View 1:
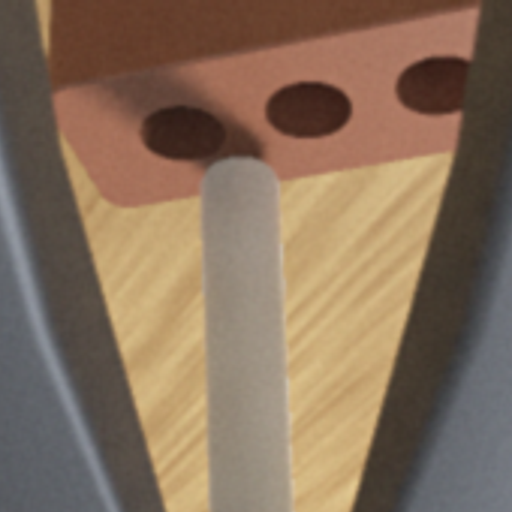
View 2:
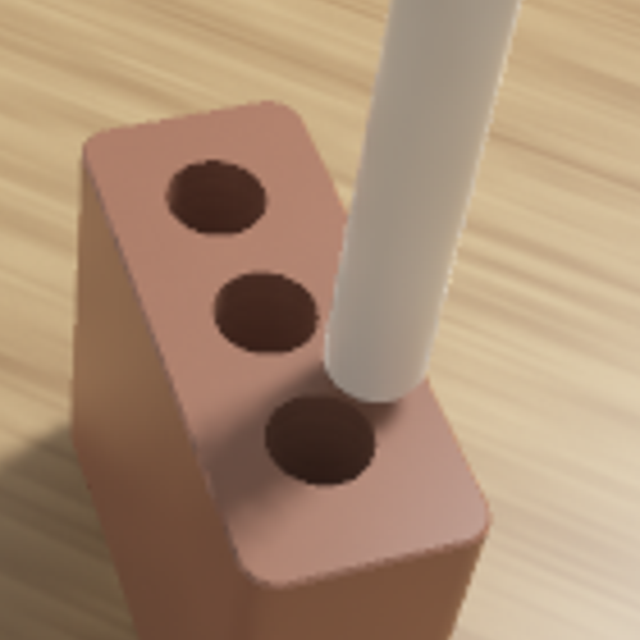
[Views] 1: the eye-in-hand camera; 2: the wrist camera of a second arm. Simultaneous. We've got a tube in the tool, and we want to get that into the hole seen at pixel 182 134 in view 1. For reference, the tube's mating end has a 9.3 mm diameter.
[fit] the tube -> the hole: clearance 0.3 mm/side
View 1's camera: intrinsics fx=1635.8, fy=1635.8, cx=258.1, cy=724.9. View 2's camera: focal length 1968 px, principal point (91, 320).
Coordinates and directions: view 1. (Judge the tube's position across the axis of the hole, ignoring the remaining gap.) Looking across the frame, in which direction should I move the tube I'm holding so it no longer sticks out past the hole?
To the left.
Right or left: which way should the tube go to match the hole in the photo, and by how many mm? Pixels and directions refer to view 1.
Left, 6.6 mm
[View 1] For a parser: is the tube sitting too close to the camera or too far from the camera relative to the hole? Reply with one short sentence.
It is too far from the camera.
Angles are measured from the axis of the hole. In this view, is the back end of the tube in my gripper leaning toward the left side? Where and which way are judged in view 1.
No
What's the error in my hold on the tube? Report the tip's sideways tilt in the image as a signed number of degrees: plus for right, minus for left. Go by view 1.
-2°
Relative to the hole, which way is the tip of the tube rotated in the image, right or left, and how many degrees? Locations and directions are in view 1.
Left, 2 degrees
